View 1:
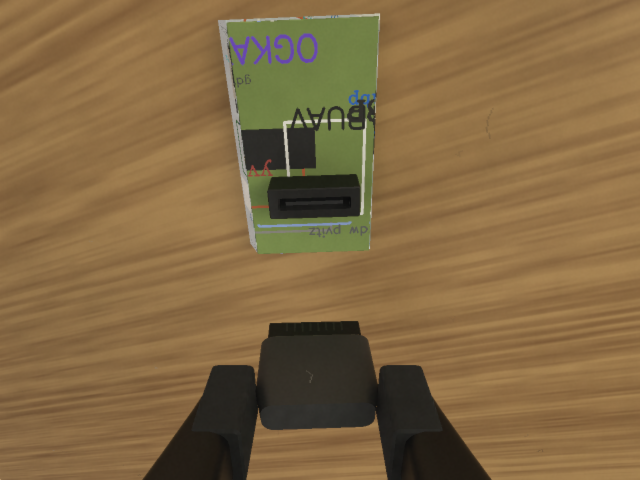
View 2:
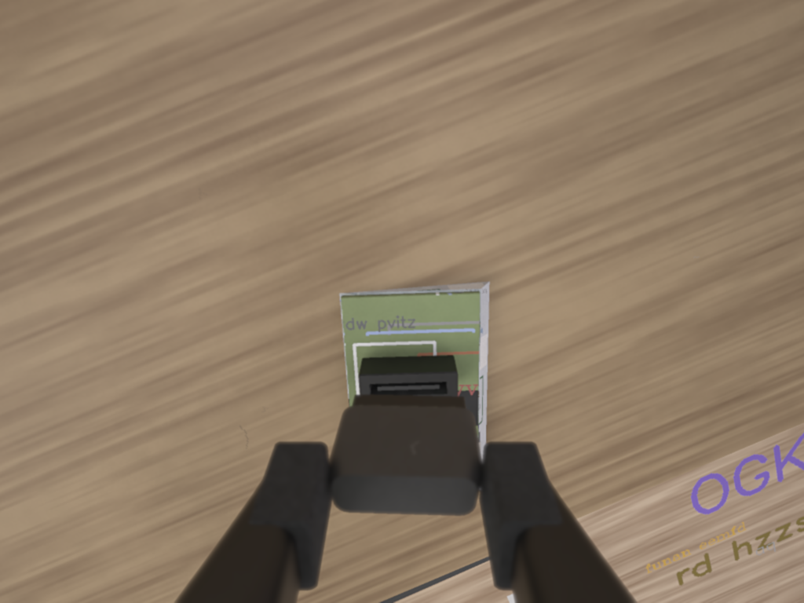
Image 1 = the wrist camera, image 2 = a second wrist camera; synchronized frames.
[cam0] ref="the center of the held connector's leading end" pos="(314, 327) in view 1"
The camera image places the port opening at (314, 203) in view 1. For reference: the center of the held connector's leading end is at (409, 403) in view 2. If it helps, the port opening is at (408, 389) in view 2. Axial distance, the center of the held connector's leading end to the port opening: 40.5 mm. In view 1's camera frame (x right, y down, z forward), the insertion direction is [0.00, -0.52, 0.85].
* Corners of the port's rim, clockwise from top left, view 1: (277, 198), (350, 196), (350, 208), (278, 211)
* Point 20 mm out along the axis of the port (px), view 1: (314, 231)
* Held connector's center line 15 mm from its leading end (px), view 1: (316, 367)
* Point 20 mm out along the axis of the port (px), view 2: (408, 424)
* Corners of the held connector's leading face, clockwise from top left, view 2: (354, 393), (464, 395), (463, 412), (355, 409)
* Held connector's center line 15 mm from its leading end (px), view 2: (406, 444)
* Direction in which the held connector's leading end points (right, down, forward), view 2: [0.04, -0.35, 0.94]
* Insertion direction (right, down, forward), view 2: [0.00, -0.32, 0.95]
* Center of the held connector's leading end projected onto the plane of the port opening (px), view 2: (408, 333)
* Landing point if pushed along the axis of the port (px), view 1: (314, 251)
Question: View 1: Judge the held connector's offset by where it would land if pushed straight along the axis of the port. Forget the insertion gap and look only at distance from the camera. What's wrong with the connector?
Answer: Too far from the camera.
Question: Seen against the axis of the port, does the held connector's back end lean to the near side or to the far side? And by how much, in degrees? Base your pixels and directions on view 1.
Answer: 1.4° to the near side
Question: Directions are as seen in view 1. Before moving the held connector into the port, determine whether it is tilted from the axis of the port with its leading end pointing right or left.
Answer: Left
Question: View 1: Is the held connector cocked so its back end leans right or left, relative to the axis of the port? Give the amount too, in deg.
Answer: 1.9° right
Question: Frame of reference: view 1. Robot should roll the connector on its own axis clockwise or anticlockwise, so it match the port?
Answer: anticlockwise
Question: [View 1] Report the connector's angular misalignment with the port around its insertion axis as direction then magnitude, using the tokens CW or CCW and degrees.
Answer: CW 2.0
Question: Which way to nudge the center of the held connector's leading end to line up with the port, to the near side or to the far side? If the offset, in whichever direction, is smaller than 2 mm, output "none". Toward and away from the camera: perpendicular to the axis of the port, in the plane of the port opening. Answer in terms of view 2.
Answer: Far side
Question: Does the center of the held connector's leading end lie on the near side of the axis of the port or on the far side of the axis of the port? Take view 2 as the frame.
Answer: Near side
